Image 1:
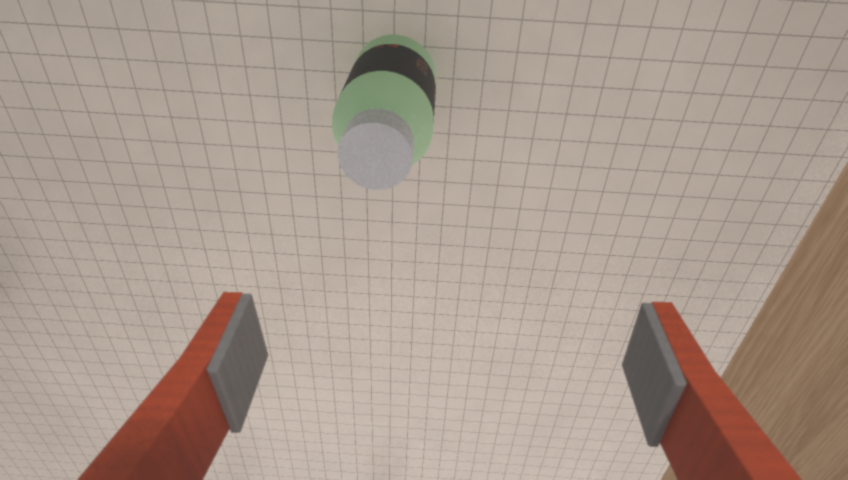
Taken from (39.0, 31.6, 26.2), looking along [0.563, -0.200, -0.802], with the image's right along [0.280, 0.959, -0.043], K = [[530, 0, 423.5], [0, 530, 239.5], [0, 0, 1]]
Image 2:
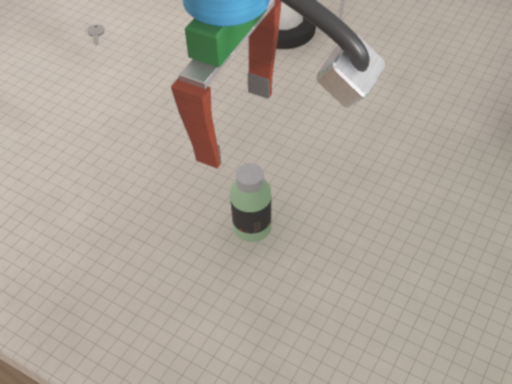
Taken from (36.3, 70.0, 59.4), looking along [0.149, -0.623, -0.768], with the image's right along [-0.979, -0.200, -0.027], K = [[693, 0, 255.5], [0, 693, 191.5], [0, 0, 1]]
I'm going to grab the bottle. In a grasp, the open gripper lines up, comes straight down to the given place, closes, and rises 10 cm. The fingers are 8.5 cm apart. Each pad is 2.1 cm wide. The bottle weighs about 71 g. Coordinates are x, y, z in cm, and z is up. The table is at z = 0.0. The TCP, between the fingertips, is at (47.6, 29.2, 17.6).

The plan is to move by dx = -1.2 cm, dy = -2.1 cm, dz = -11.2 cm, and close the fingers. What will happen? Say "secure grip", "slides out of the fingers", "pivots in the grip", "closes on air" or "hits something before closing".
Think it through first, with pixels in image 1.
Open fingertips: (282, 109) and (496, 111)
Their height above the table: 6.3 cm
Way in: clear.
The fingers overlap it by 2.2 cm from their tips.
Width at the pads: 3.5 cm
Once gripped, the pads press on it about 30° from head-on.
Weight: about 71 g
Center of mass: (387, 107), 0.7 cm horizontally from the middle of where it's gripped
The pads can hold that.
Answer: secure grip
